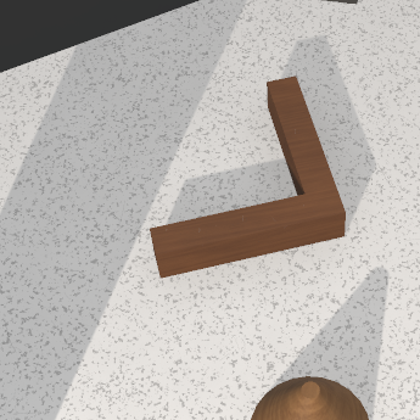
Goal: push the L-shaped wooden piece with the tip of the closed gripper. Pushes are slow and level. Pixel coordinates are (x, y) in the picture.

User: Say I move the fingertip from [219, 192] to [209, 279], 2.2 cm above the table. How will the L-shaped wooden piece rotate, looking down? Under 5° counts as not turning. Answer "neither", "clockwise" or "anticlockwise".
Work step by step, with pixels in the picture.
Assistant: In the picture, it goes mostly down.
The center of mass is at [272, 192]. Projected to the push's height, it's at [272, 184].
The push's line passes left of the center of mass.
Pushing down, left of the center of mass, turns it counterclockwise.
Answer: anticlockwise
